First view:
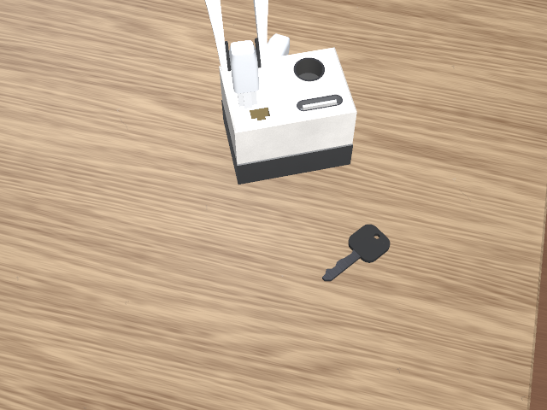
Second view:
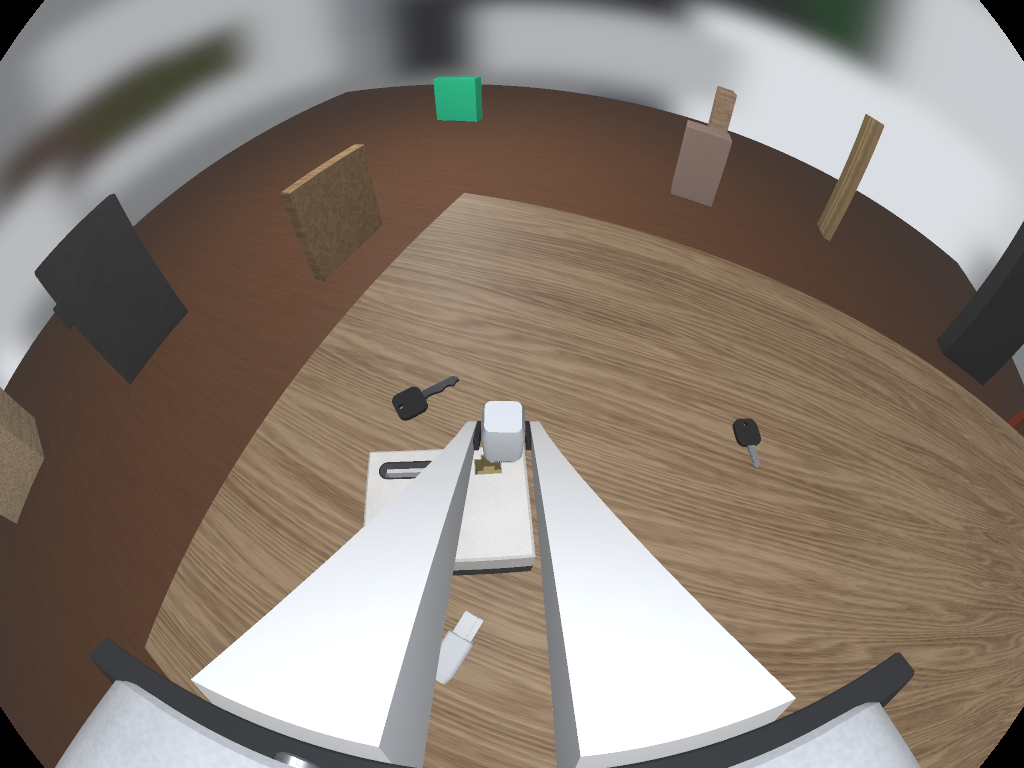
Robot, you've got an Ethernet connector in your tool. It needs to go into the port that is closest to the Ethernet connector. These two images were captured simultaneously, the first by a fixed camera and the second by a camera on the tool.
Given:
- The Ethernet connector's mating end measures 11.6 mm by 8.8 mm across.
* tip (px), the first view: (247, 102)
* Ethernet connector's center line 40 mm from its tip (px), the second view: (503, 421)
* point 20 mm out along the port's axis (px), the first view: (259, 93)
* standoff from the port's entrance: 12.7 mm
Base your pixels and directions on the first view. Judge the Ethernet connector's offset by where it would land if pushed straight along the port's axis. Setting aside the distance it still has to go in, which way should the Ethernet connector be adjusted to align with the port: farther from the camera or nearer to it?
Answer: Farther
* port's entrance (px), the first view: (259, 113)
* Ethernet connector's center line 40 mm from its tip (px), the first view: (242, 54)
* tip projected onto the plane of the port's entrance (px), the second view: (503, 465)
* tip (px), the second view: (502, 455)
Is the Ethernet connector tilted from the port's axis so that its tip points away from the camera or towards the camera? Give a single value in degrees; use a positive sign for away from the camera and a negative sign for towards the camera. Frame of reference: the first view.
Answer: -5
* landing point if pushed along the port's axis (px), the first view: (248, 114)
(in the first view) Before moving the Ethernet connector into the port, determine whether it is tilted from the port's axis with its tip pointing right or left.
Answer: right
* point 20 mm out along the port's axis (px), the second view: (485, 449)
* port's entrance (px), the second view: (487, 466)
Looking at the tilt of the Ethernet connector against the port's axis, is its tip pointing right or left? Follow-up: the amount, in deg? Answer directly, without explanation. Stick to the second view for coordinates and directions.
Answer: left, 1°
